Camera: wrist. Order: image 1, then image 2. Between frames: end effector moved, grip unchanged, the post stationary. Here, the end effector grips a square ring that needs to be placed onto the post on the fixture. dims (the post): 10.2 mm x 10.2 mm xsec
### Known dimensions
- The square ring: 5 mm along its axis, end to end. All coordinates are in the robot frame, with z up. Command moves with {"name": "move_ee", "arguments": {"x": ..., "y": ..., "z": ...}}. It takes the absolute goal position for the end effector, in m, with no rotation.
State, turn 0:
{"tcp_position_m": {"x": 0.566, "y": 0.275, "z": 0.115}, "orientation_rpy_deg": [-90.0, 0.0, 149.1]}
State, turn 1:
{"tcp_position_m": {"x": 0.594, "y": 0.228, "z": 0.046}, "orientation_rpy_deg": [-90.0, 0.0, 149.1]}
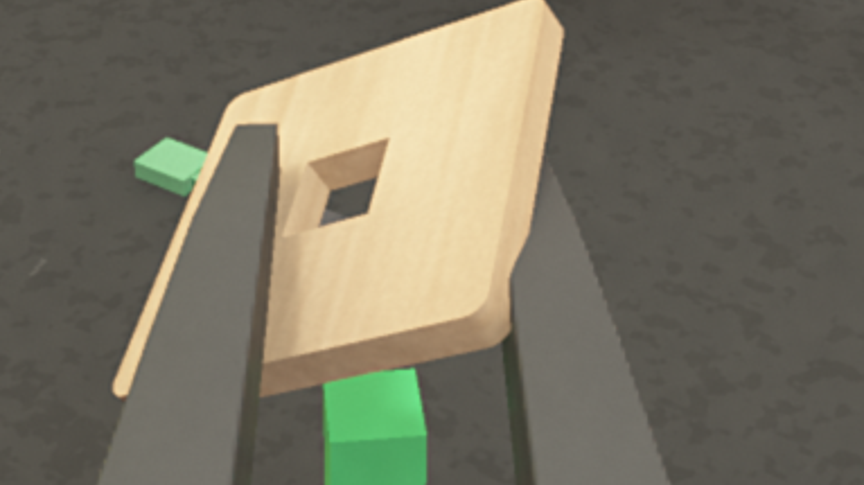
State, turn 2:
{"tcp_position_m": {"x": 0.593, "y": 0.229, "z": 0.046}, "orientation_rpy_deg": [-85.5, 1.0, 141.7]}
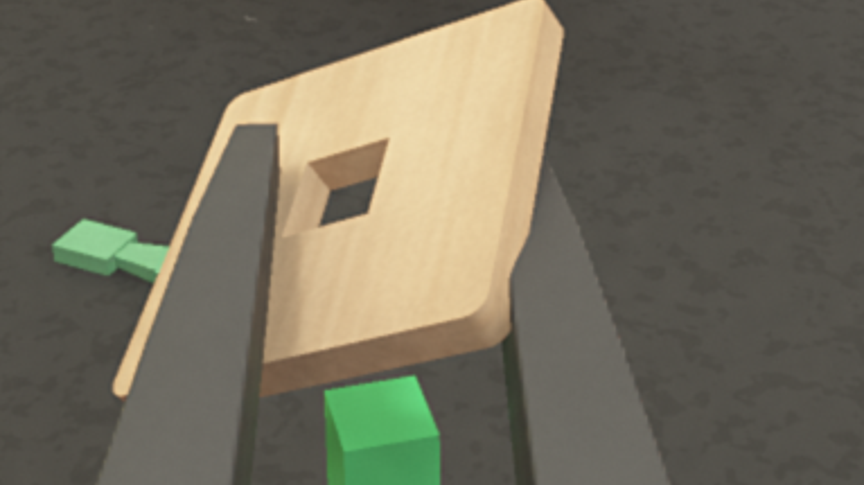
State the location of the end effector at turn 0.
{"x": 0.566, "y": 0.275, "z": 0.115}
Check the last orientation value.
[-85.5, 1.0, 141.7]
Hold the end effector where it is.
{"name": "move_ee", "arguments": {"x": 0.593, "y": 0.229, "z": 0.046}}
